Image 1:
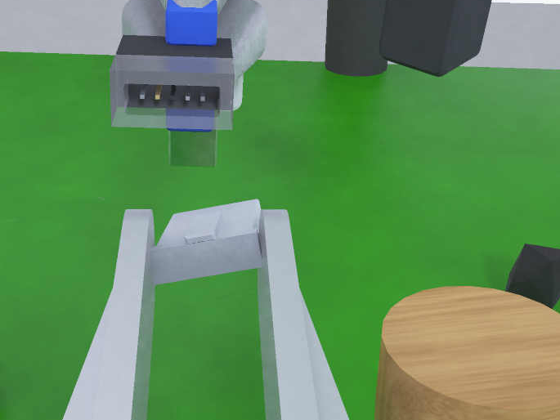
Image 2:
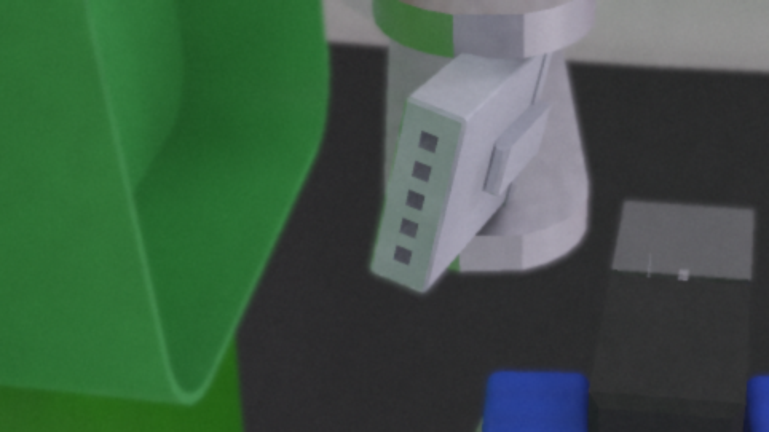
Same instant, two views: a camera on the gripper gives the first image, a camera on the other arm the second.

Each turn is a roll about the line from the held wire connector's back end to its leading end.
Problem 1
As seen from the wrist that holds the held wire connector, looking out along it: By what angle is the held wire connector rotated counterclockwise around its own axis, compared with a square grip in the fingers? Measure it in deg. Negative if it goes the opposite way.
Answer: +12.3
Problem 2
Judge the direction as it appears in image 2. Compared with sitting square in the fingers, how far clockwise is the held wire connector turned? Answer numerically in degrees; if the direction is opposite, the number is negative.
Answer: +12.3
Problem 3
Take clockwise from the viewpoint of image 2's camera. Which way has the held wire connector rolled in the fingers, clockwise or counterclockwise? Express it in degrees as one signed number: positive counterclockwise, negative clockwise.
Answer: -12.3
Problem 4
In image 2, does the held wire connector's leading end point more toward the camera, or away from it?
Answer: toward
